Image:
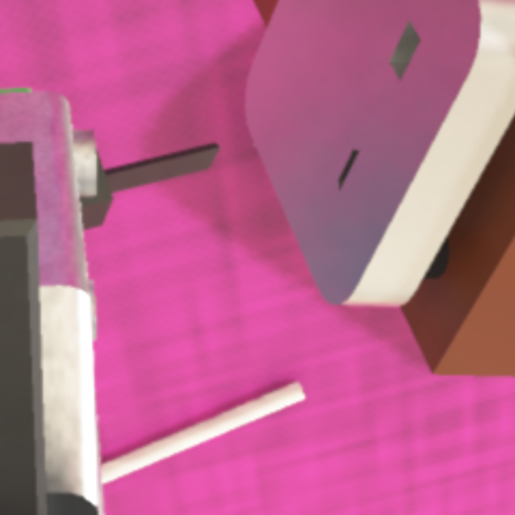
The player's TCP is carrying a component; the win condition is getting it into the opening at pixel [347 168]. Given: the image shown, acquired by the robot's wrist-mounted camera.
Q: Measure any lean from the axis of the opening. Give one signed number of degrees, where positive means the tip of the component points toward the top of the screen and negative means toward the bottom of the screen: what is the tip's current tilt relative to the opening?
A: 17

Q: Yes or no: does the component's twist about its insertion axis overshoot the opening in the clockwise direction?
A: Yes

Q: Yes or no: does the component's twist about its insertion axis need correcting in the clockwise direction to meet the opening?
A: No

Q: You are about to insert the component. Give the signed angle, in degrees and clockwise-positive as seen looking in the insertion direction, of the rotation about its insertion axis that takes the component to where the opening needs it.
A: -25°

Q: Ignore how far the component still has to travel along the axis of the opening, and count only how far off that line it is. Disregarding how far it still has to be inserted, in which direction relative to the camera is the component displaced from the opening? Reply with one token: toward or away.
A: toward

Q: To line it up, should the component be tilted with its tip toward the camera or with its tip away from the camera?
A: Tilt it 5° with its tip away from the camera.
